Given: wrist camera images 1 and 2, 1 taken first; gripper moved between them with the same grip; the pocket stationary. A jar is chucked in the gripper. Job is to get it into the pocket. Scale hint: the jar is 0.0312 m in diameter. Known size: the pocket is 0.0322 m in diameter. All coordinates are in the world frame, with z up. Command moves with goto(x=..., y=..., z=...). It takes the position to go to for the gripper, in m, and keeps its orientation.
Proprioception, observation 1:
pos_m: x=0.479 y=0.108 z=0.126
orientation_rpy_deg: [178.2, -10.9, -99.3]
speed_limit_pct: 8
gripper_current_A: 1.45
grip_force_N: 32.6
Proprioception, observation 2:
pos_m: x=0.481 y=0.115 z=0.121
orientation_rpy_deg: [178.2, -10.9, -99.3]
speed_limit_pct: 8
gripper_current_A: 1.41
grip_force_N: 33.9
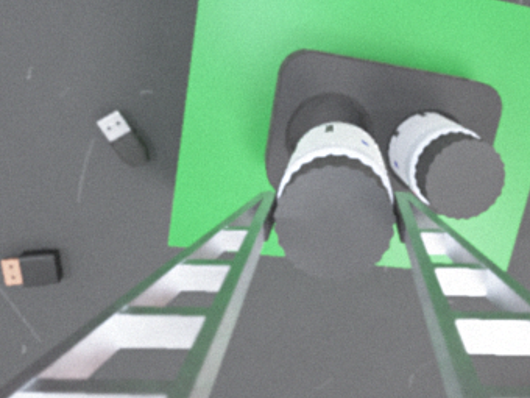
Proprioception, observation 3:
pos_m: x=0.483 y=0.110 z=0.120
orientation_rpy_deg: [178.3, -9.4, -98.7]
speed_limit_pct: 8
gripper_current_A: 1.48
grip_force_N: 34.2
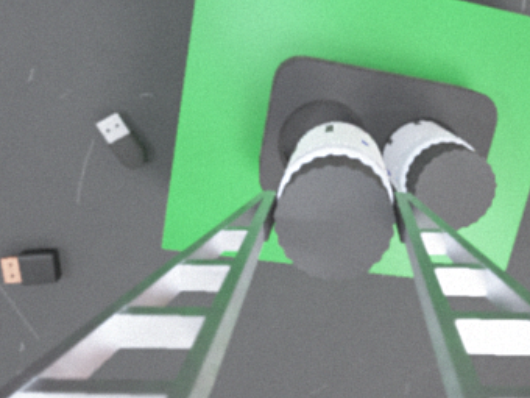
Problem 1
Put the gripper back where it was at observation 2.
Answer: goto(x=0.481, y=0.115, z=0.121)
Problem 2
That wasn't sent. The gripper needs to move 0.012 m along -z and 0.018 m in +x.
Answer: goto(x=0.501, y=0.110, z=0.108)
